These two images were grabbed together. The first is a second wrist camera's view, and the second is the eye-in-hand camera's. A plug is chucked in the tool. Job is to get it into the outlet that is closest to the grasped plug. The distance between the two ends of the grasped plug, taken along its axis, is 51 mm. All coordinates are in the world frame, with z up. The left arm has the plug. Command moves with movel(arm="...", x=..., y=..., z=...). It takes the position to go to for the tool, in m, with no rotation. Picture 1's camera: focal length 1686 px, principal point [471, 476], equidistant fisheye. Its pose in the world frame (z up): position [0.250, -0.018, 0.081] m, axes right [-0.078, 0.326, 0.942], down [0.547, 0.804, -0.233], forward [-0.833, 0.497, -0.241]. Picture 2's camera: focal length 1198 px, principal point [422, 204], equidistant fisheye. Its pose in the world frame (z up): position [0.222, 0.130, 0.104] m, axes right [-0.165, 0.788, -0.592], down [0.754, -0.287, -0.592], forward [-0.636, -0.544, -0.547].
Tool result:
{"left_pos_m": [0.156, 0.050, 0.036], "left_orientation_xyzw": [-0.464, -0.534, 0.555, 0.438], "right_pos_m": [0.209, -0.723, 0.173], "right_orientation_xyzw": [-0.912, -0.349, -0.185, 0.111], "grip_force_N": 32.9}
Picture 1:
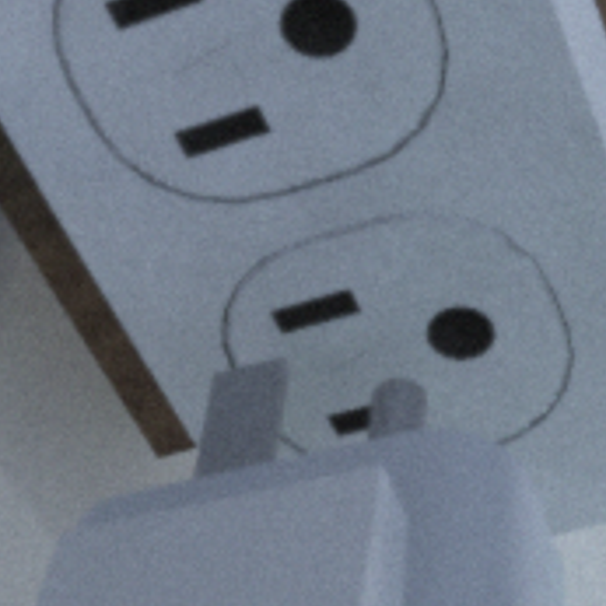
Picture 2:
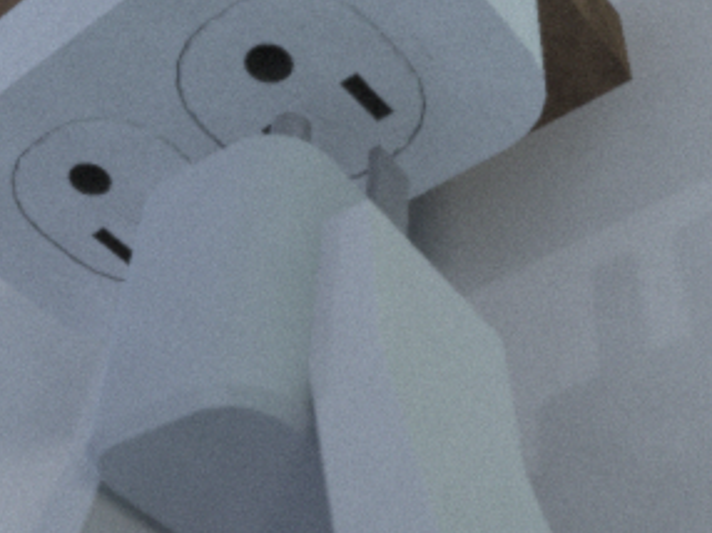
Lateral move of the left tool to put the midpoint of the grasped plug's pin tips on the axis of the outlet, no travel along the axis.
movel(arm="left", x=0.156, y=0.050, z=0.041)

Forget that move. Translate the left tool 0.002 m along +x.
movel(arm="left", x=0.158, y=0.050, z=0.036)

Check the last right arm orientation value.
[-0.912, -0.349, -0.185, 0.111]
